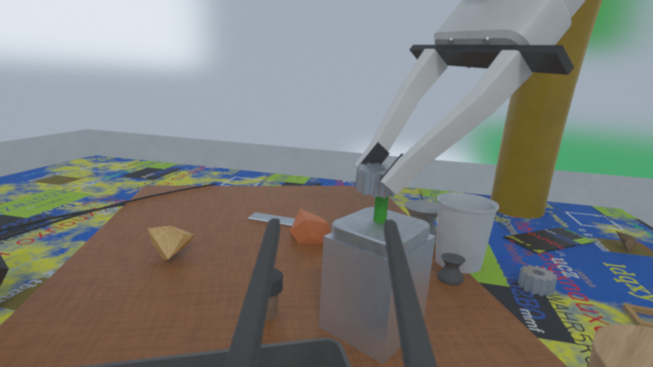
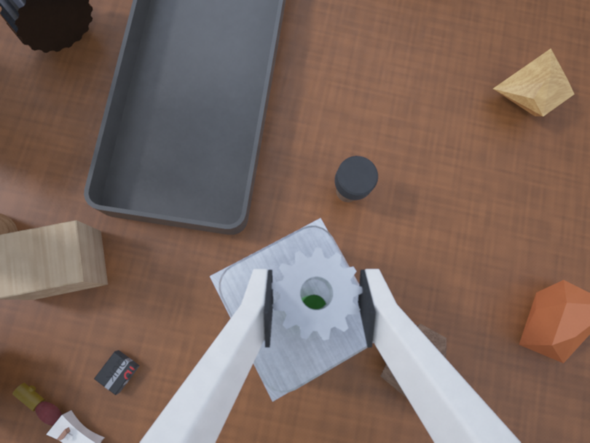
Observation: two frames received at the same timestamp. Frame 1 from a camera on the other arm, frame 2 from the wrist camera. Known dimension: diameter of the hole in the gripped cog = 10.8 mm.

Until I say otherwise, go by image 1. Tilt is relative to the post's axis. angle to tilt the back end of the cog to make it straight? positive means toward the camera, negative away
-3°

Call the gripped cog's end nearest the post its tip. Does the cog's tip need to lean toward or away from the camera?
It needs to lean toward the camera.

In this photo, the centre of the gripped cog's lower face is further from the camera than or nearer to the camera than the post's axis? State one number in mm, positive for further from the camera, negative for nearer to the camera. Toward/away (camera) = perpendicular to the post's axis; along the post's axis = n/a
-2

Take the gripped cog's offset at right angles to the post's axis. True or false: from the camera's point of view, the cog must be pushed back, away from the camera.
True

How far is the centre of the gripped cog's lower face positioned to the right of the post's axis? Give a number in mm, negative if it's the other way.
-4

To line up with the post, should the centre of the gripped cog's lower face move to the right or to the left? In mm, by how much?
right, 4 mm
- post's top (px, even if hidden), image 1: (382, 191)
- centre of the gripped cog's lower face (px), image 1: (376, 190)
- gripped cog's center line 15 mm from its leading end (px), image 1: (379, 169)
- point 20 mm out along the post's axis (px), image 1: (385, 163)
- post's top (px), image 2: (314, 307)
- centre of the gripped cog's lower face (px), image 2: (314, 294)
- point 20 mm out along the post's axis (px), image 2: (320, 307)
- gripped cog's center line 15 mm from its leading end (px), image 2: (316, 293)
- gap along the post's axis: 1 mm
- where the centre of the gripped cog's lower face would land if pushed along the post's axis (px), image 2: (314, 294)
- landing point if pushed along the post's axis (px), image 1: (376, 191)
